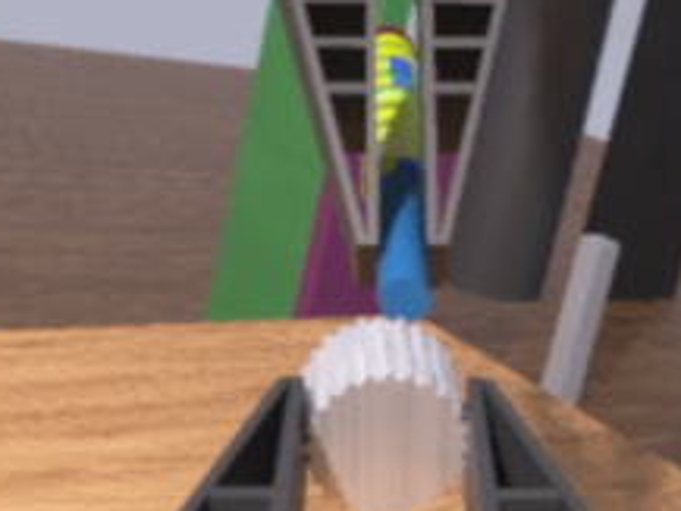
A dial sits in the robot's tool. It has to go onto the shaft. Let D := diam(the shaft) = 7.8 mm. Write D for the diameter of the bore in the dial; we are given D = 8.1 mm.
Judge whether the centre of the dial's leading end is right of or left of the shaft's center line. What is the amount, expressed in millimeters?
left, 4.2 mm
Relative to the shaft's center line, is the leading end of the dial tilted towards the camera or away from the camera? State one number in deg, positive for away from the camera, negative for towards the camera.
0
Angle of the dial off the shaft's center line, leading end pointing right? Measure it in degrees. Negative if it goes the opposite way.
-3
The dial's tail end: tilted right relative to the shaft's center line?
yes
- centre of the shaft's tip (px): (404,300)
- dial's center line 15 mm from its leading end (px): (386,445)
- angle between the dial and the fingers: 4°
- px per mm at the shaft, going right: 6.5
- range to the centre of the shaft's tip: 20.6 cm
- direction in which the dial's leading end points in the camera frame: [-0.09, -0.38, 0.92]
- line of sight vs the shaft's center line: 27°
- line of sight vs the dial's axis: 30°
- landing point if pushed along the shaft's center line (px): (376,297)
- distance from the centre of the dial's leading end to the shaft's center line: 4.3 mm
